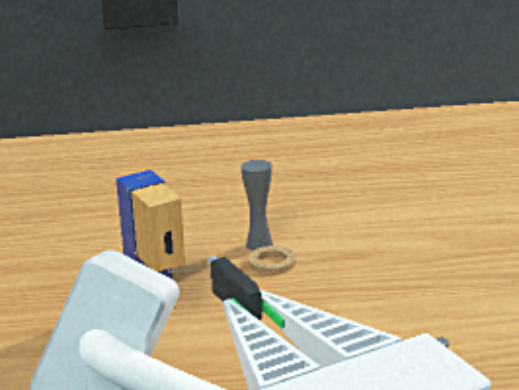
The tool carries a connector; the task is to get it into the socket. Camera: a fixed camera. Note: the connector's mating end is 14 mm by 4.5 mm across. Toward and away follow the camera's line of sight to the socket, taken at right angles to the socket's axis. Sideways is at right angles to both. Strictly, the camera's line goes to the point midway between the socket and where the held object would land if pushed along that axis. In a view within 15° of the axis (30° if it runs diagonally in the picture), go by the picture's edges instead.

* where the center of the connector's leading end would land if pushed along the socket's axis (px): [176, 237]
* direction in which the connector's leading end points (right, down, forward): [-0.44, -0.33, 0.83]
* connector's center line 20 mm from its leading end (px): [228, 283]
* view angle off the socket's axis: 34°
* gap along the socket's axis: 43.9 mm
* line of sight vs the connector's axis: 37°
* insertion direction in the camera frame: [-0.44, -0.33, 0.83]
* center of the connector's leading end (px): [211, 267]
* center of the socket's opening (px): [168, 243]
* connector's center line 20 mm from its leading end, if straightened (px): [228, 283]
